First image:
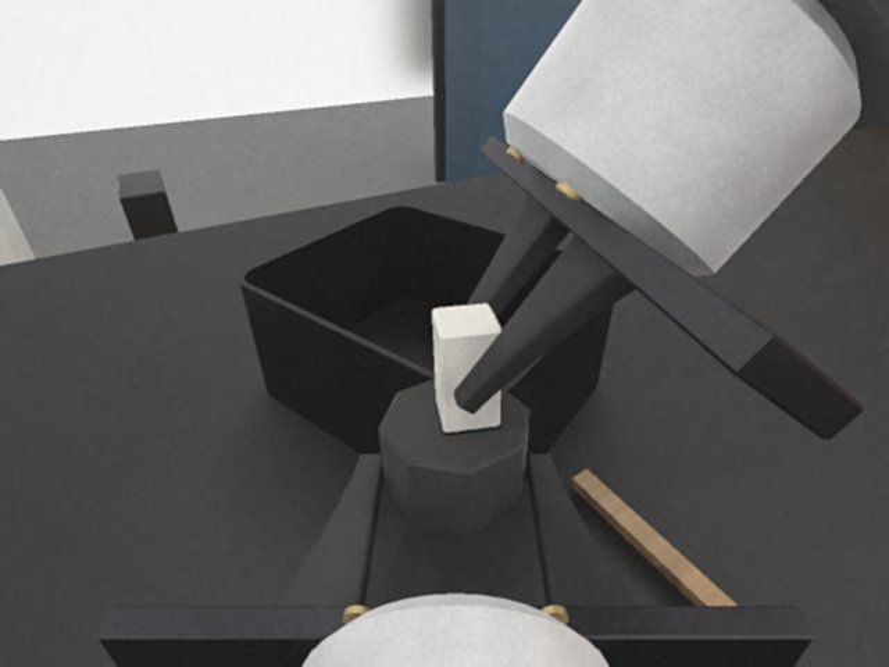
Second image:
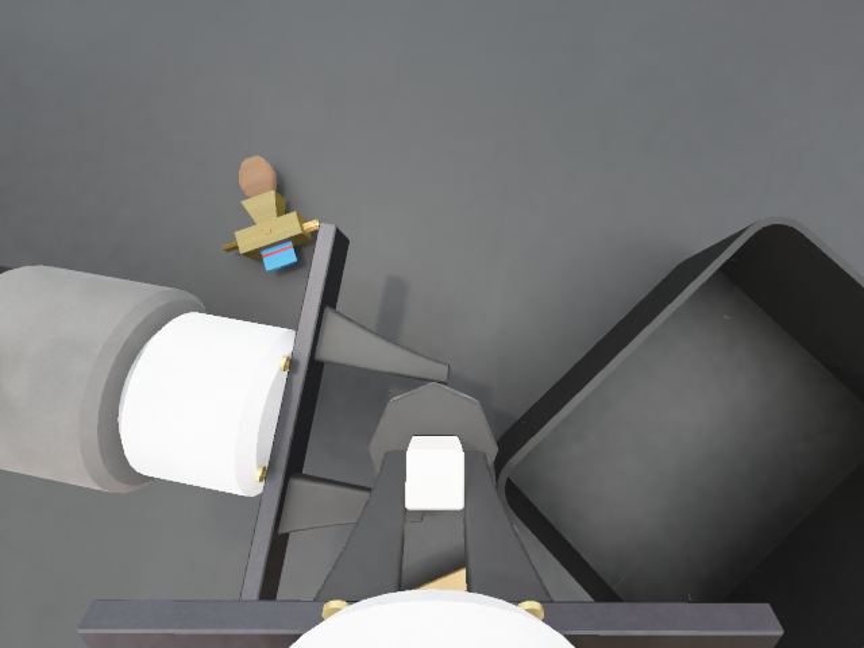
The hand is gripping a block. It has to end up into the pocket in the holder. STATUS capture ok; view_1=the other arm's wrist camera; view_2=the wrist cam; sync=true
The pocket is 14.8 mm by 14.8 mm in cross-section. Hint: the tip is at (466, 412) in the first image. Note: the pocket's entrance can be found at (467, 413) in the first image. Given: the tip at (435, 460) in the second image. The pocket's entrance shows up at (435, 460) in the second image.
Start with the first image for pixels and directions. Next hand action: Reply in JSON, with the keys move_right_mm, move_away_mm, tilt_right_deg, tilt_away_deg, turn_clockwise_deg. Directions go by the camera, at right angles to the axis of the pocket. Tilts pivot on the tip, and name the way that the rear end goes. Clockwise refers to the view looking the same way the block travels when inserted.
{"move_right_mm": 0.1, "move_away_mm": 0.0, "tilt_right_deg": 0, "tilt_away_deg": 0, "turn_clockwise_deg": 0}
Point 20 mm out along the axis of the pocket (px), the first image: (467, 347)
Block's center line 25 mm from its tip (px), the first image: (466, 328)
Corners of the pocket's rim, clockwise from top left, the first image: (434, 399), (488, 393), (502, 428), (442, 436)
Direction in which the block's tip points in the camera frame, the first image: [0.02, 0.88, 0.47]
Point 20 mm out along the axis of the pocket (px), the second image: (434, 474)
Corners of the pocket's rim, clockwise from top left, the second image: (410, 434), (459, 435), (459, 485), (409, 485)
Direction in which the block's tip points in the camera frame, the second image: [-0.01, 0.12, 0.99]
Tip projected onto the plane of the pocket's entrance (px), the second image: (435, 459)
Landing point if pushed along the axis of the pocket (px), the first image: (466, 413)
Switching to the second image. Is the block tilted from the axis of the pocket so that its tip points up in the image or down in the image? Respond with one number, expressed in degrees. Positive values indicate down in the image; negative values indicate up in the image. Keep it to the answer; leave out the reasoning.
0
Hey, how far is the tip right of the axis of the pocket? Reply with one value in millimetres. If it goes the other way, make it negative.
0.0
